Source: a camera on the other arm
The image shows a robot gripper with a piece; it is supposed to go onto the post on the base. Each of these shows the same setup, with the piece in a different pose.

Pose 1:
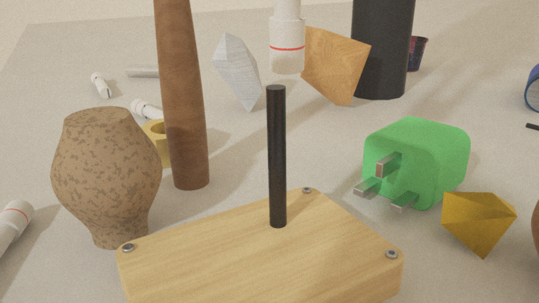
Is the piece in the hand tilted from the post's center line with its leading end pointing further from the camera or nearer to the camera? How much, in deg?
further, 4°
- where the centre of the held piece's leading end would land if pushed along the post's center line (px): [287, 83]
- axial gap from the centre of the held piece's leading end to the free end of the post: 5.7 mm

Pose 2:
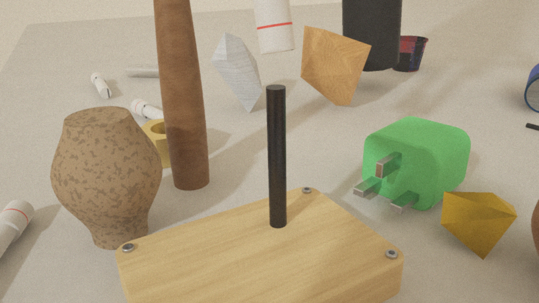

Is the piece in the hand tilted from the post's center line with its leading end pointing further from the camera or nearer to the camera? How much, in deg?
nearer, 10°
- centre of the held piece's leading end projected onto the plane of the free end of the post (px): [278, 86]
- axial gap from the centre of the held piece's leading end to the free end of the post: 12.9 mm

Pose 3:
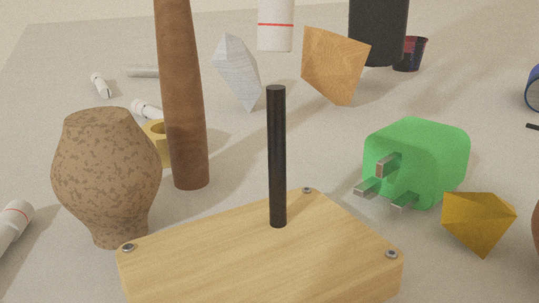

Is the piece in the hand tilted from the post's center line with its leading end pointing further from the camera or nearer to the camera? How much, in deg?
nearer, 9°
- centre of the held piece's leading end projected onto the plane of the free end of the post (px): [275, 85]
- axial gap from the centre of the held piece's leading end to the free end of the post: 13.1 mm

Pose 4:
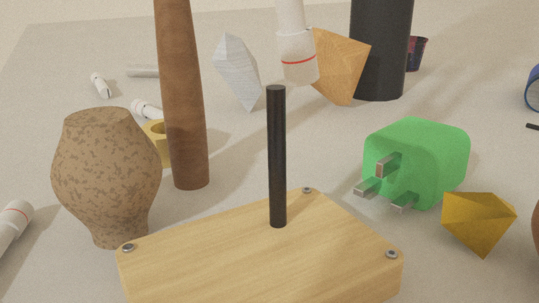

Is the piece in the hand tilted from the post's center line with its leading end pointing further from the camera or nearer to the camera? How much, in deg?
further, 6°
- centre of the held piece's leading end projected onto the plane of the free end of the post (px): [302, 85]
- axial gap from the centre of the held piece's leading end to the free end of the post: 2.1 mm
